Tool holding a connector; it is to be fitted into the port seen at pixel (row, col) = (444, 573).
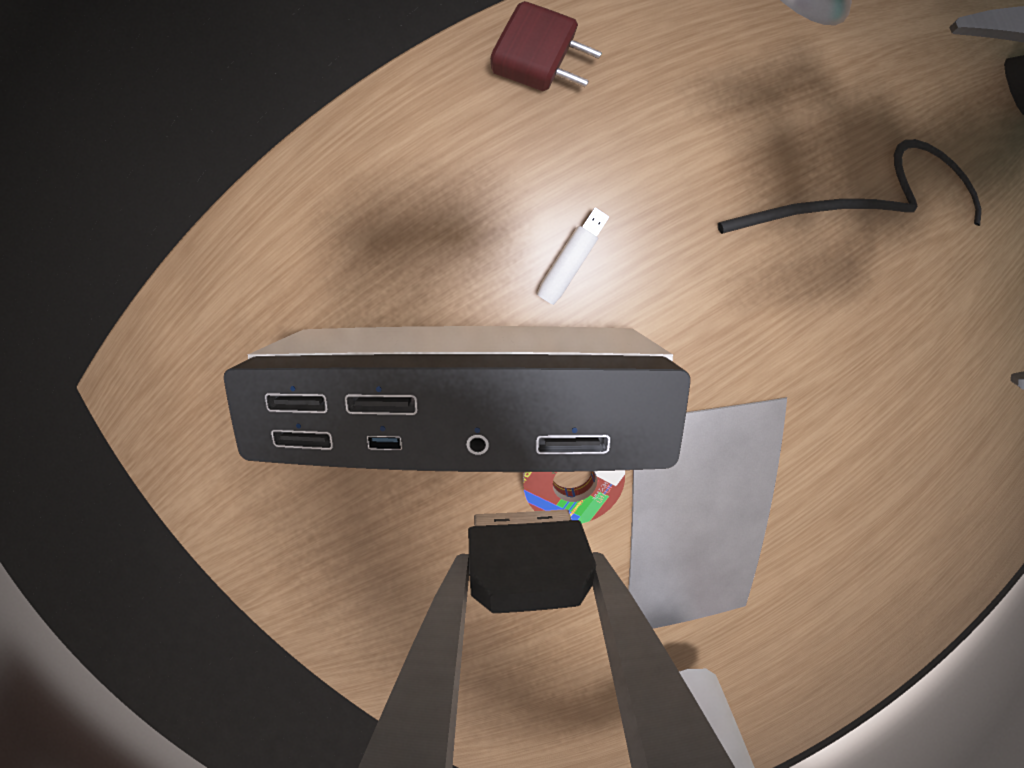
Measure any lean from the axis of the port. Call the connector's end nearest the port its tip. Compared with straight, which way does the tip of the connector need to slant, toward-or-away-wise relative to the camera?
Away from the camera

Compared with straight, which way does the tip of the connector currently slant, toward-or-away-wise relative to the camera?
Toward the camera

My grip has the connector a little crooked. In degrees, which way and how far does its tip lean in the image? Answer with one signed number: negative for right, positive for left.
4°

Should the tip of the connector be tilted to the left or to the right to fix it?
The tip should be tilted to the right.

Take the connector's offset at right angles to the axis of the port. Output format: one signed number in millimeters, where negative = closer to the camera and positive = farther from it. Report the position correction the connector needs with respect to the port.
4.1

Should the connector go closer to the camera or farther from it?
Farther

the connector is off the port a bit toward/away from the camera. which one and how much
toward, 4.1 mm

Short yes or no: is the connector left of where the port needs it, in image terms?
Yes

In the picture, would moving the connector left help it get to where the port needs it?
No
